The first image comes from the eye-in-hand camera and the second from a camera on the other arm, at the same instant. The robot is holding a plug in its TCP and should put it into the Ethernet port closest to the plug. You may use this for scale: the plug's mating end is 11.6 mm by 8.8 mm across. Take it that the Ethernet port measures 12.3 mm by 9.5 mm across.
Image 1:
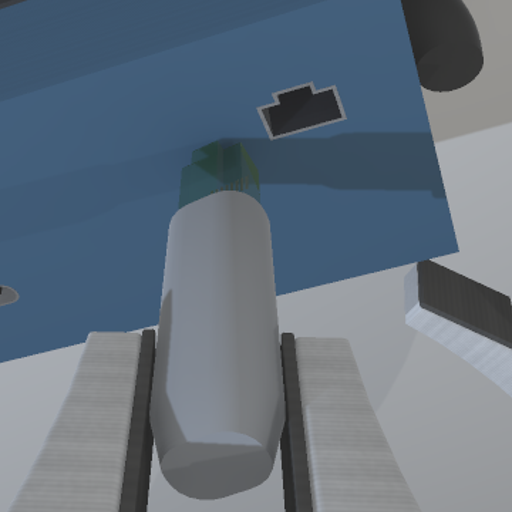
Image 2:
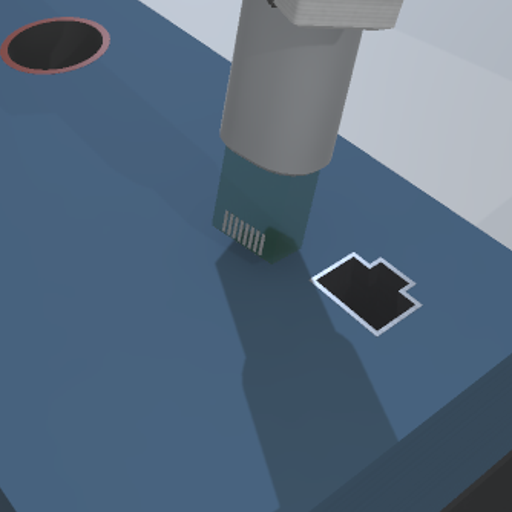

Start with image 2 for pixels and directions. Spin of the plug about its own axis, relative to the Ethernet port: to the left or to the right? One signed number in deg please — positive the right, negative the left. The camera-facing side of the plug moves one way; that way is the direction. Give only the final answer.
9.3
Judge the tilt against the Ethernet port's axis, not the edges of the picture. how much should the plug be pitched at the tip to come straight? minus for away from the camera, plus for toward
-9.7°
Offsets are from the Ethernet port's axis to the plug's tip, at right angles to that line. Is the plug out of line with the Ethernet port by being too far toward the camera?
No
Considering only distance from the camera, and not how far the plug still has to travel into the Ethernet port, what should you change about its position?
Move it closer to the camera
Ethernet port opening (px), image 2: (364, 292)
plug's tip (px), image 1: (220, 168)
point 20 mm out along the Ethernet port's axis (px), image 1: (324, 211)
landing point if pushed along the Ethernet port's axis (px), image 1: (219, 160)
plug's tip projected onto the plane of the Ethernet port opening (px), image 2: (256, 247)
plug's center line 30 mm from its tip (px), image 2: (295, 46)
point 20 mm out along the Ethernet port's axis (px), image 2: (371, 181)
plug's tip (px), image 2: (256, 238)
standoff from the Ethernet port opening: 1.8 mm
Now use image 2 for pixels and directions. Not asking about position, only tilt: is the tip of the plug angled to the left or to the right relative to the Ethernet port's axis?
left
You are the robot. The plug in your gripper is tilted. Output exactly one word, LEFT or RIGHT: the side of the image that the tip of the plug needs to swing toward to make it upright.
RIGHT
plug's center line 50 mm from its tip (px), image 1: (216, 436)
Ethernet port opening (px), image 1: (302, 113)
